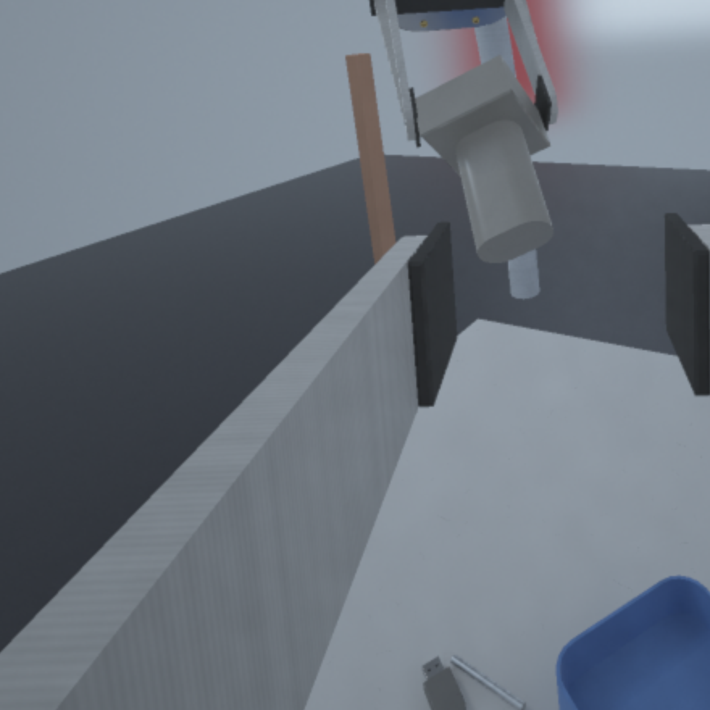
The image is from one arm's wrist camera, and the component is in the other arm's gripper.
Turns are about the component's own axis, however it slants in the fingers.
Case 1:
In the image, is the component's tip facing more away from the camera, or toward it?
Toward
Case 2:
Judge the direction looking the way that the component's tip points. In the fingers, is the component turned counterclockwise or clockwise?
Clockwise
